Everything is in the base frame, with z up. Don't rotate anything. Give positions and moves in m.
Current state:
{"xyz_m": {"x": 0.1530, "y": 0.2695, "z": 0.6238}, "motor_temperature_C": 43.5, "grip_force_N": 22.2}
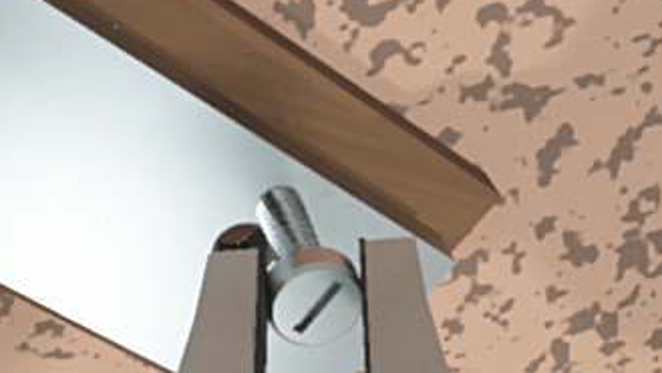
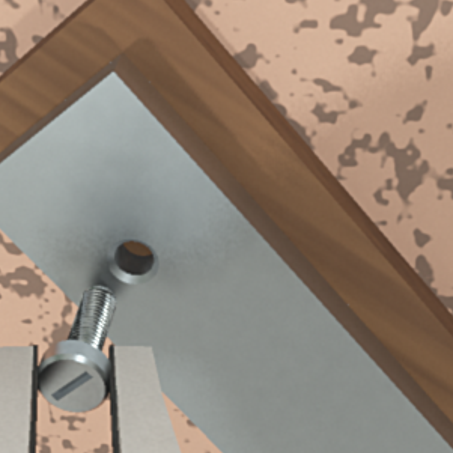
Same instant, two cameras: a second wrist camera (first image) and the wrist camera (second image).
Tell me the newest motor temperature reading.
43.5 C
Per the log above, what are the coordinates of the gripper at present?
{"x": 0.1530, "y": 0.2695, "z": 0.6238}
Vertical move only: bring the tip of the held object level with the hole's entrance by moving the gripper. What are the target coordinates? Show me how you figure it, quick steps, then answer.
Now at {"x": 0.1530, "y": 0.2695, "z": 0.6238}
Move by {"x": 0.0000, "y": 0.0000, "z": -0.0019}
x: 0.1530 + 0.0000 = 0.1530
y: 0.2695 + 0.0000 = 0.2695
z: 0.6238 - 0.0019 = 0.6219
Answer: {"x": 0.1530, "y": 0.2695, "z": 0.6219}
